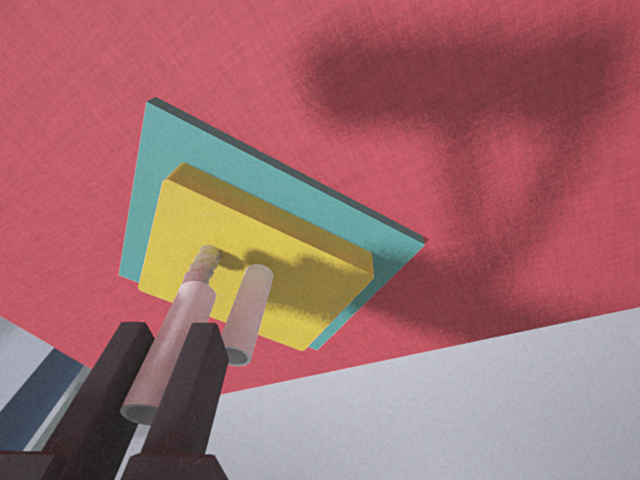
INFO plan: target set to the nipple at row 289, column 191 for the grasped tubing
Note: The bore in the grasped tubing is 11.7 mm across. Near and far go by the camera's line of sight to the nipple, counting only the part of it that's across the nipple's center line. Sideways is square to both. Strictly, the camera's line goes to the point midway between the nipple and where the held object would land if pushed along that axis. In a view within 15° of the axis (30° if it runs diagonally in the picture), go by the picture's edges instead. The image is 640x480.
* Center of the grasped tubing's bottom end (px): [198, 293]
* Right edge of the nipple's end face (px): [201, 293]
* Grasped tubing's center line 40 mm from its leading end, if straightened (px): [147, 393]
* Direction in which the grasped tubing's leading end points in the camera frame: [0.02, -0.61, 0.79]
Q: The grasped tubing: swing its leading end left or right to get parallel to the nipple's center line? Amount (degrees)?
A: Right, 3°
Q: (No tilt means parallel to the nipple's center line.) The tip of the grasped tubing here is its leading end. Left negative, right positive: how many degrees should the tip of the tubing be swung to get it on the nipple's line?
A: 3°
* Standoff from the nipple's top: 6.9 mm
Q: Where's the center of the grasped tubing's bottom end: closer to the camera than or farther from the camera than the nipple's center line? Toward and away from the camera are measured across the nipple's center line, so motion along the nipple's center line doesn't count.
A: Closer
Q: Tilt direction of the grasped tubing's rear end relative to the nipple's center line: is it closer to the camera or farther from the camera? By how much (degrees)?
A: Closer, 2°
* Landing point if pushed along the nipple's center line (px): [204, 280]
